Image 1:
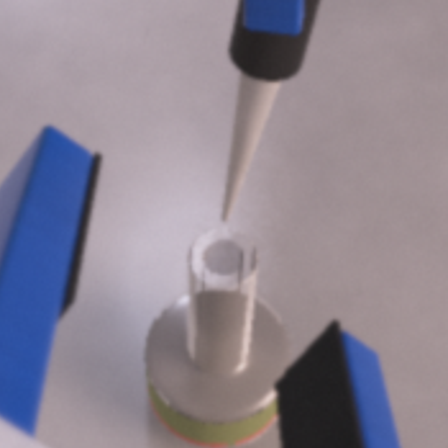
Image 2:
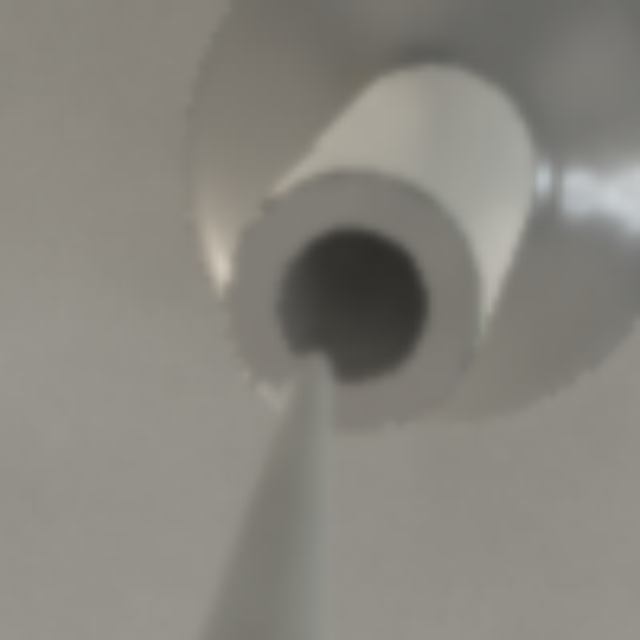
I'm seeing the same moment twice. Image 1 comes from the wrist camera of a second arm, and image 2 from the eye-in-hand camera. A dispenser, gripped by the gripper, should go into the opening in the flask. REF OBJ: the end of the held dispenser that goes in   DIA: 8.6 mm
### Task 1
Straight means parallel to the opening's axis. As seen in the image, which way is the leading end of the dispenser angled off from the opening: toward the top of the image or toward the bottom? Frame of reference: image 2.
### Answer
top

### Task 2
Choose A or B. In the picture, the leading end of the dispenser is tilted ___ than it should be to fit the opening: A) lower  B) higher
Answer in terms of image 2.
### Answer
B
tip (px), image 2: (314, 367)
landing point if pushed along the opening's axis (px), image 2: (352, 305)
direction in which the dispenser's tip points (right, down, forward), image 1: [-0.13, 0.53, 0.84]
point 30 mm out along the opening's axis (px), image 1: (226, 191)
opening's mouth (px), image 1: (223, 257)
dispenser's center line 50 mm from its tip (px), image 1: (263, 62)
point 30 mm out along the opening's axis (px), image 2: (287, 415)
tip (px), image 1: (225, 219)
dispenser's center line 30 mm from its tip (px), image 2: (272, 599)
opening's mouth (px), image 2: (352, 306)
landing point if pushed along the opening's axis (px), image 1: (223, 257)

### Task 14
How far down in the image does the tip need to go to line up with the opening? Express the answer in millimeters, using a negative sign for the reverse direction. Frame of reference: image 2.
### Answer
0.1

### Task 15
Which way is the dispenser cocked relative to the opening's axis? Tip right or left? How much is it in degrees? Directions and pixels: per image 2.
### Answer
left, 3°
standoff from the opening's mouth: 18.3 mm
